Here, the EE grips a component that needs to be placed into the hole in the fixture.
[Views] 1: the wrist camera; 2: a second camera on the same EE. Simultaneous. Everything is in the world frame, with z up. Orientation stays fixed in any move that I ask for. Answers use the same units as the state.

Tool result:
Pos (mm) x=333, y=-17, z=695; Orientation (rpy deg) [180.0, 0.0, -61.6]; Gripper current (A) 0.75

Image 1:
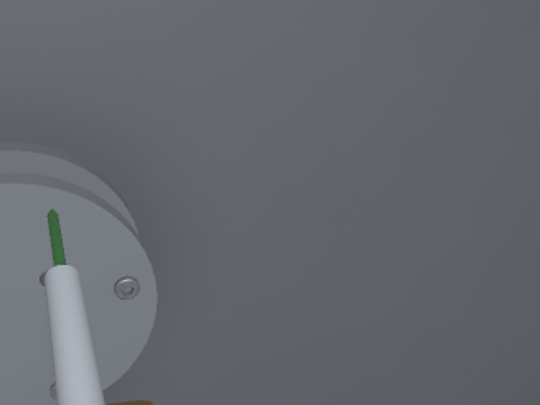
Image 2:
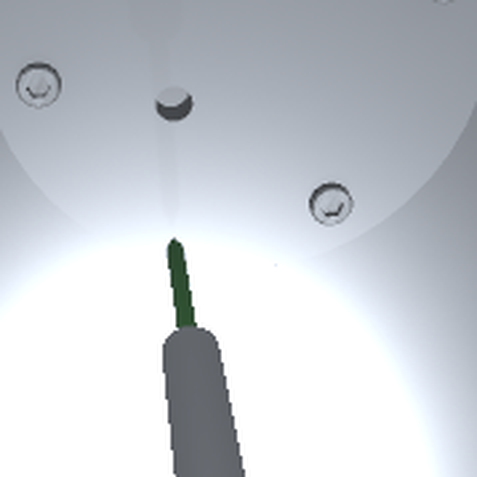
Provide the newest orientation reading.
[180.0, 0.0, -61.6]

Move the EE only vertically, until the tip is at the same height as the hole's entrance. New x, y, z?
x=333, y=-17, z=693

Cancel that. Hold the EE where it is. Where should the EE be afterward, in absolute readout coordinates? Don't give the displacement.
x=333, y=-17, z=695
